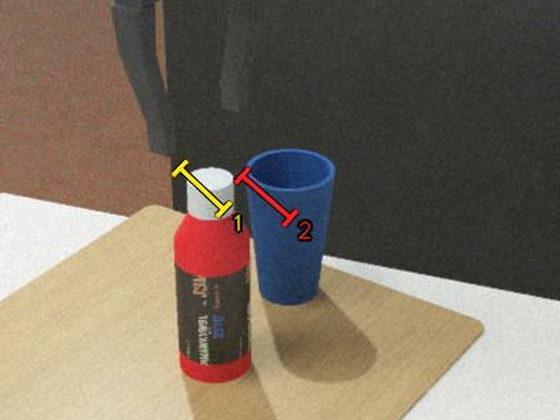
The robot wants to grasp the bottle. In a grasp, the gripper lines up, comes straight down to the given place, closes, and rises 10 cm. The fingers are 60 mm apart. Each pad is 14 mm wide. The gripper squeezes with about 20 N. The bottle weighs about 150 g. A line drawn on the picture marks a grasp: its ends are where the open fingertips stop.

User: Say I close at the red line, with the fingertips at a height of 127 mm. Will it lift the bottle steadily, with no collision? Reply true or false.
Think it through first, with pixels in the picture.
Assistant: Open fingertips: [242, 175] and [290, 217]
Way in: clear.
Between the pads: nothing. They close 7 mm to the side of it.
Answer: false
